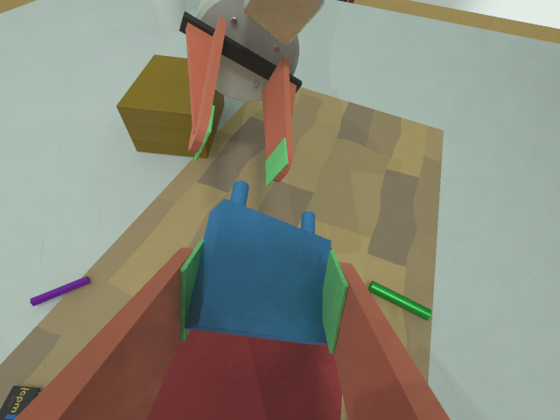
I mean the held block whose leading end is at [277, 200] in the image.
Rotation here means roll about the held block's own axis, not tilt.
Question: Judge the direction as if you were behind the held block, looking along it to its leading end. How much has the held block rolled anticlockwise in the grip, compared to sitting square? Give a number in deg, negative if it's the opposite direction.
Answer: -32
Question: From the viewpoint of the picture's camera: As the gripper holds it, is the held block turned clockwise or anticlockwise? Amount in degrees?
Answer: clockwise, 32°
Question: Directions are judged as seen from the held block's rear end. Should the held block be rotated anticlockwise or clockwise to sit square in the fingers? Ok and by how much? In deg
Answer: anticlockwise, 32°
